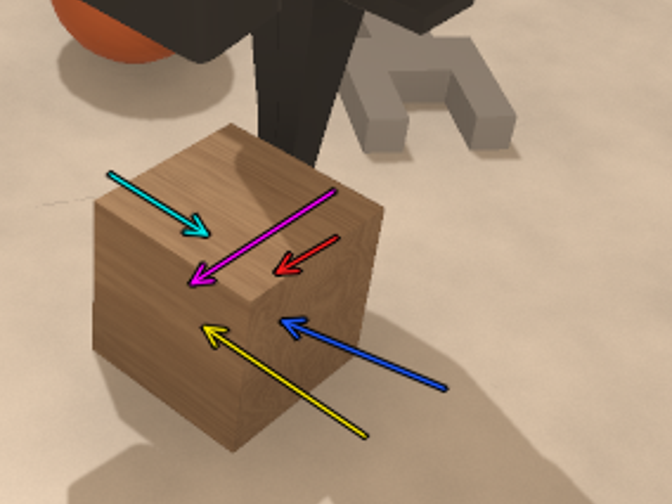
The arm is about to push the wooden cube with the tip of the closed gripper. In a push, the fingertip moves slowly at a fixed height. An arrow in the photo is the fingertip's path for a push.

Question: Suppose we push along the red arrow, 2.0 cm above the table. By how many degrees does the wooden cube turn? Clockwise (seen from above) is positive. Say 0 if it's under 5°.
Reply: 0
